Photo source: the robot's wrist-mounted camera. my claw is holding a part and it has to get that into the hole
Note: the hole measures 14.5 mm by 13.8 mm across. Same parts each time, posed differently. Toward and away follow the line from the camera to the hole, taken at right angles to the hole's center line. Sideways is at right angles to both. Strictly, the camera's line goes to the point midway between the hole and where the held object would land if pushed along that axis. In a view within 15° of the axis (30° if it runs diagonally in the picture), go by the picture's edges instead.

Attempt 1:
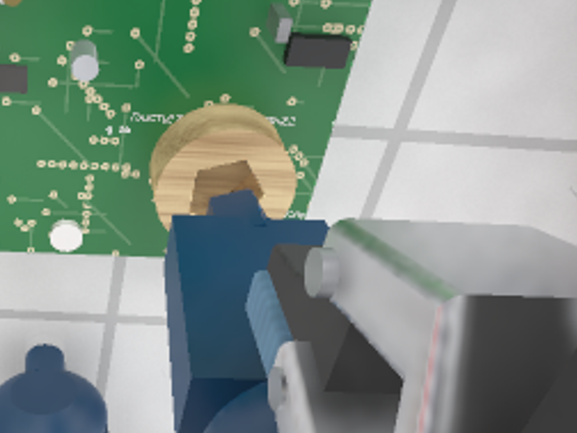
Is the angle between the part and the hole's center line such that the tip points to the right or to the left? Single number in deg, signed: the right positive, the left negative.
0
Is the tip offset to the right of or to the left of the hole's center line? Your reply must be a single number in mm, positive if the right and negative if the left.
0.0
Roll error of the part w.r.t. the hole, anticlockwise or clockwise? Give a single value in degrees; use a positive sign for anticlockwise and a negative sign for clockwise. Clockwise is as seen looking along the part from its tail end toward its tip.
0
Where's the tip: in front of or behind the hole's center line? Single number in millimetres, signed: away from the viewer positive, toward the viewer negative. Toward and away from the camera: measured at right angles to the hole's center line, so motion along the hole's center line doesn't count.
0.0

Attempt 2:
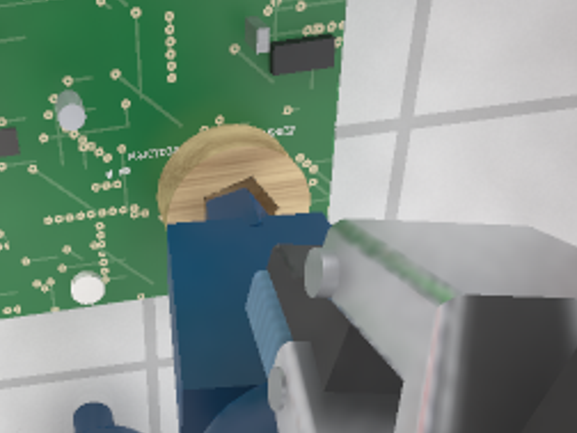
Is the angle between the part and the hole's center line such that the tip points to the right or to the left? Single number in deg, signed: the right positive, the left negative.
6
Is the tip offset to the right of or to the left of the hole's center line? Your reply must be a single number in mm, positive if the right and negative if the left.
-0.9
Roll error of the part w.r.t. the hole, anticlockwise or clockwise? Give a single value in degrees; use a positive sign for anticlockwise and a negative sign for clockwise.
-2
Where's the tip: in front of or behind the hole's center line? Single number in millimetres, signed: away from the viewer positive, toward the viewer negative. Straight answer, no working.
-1.3

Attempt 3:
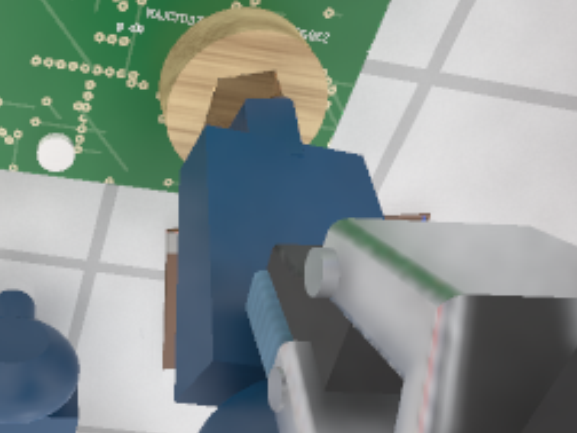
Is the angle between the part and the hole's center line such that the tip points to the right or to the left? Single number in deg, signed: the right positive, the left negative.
12
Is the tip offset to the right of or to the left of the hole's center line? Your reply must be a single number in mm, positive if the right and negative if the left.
1.8
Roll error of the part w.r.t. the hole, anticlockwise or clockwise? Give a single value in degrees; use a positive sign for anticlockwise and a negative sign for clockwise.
-4
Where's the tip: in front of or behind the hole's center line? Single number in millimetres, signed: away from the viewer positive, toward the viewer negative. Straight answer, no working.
1.6

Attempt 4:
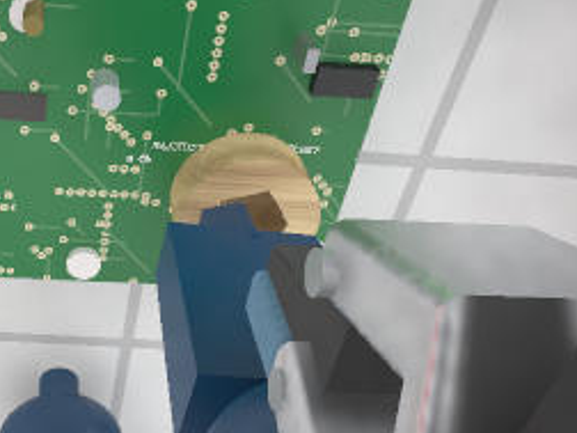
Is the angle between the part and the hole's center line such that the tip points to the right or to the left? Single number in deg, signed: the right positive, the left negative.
-3
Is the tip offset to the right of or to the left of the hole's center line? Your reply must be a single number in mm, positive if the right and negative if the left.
-4.5
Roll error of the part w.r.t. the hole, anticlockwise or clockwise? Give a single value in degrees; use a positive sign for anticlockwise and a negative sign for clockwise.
-4

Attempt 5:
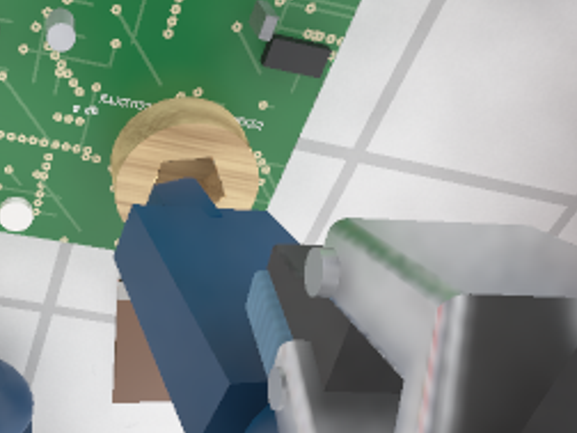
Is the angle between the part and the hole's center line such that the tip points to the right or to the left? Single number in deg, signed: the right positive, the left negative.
-13
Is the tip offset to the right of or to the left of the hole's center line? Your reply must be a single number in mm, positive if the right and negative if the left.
-3.6
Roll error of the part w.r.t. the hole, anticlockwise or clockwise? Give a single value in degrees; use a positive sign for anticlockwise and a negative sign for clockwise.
-2
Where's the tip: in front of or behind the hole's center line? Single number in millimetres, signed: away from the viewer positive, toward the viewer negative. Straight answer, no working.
-2.1

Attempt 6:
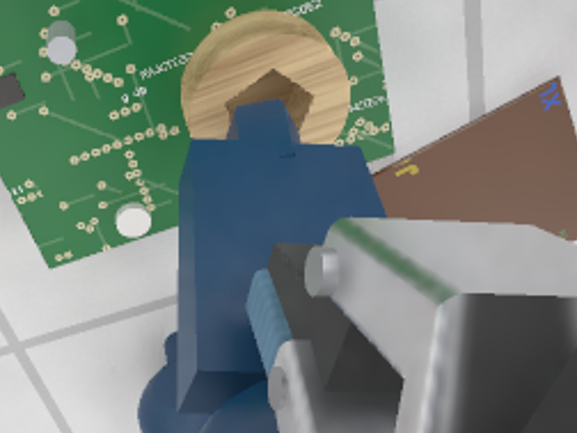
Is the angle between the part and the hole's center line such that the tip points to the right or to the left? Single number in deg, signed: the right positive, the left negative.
10
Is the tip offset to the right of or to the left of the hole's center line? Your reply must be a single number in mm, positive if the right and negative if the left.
-2.0
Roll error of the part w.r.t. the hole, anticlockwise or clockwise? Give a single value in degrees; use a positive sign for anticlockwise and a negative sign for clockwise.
-26
